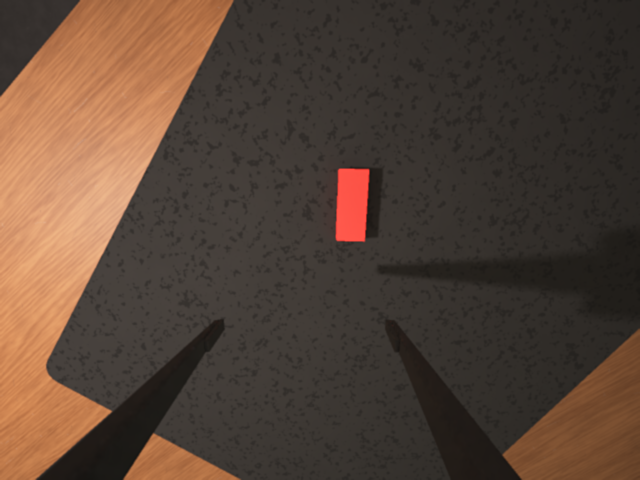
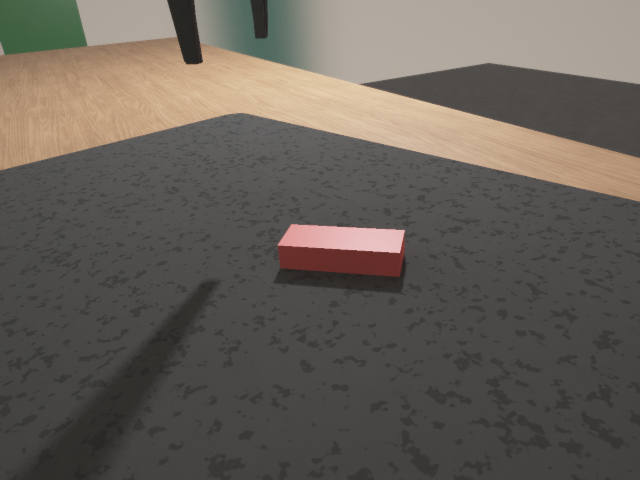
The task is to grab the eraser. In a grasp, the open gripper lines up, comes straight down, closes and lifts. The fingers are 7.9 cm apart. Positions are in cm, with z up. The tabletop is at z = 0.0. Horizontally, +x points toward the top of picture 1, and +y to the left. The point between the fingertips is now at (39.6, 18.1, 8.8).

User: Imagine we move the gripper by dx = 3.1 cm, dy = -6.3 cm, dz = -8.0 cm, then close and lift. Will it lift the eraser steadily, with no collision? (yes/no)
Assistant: no
